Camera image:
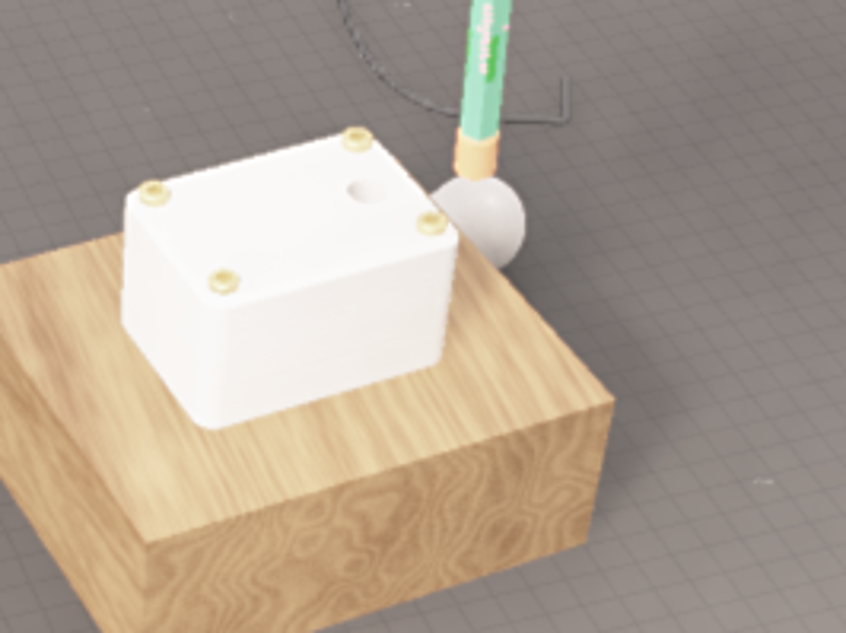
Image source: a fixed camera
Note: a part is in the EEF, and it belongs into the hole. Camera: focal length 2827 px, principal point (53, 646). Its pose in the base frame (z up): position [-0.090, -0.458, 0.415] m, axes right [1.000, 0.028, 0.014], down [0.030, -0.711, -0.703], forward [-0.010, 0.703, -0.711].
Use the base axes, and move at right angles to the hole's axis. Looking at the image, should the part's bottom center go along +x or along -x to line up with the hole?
-x
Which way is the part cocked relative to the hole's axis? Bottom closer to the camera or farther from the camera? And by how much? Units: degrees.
farther, 7°
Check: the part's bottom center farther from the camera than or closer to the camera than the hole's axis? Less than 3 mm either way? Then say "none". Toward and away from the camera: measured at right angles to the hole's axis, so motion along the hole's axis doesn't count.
none
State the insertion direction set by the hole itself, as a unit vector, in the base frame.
[0.00, 0.00, -1.00]
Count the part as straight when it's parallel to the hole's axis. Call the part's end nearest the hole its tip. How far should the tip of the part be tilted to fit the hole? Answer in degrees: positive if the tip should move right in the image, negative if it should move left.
-2°
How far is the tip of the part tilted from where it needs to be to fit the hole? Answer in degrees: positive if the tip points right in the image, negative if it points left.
+2°
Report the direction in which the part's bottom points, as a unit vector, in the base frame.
[0.06, 0.12, -0.99]
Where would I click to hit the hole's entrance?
(367, 191)
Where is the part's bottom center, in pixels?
(475, 170)
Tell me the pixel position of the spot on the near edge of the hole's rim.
(365, 203)
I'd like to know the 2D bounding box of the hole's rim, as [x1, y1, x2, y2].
[346, 178, 388, 203]
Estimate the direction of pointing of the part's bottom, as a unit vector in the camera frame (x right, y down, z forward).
[0.04, 0.61, 0.79]
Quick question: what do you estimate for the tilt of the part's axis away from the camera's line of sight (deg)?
48°
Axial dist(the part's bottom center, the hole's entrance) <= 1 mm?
no
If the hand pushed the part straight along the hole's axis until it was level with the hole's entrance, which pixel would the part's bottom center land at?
(469, 205)
